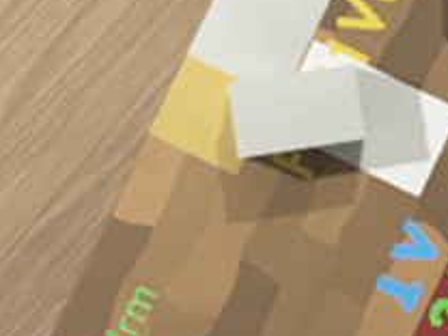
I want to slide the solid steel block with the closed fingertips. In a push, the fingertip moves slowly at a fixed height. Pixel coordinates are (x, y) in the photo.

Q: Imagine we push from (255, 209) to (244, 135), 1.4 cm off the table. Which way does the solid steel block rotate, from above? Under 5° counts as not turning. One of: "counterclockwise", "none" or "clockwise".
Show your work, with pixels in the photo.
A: In the photo, it goes mostly up.
The center of mass is at (297, 110).
The push's line passes left of the center of mass.
Pushing up, left of the center of mass, turns it clockwise.
Answer: clockwise
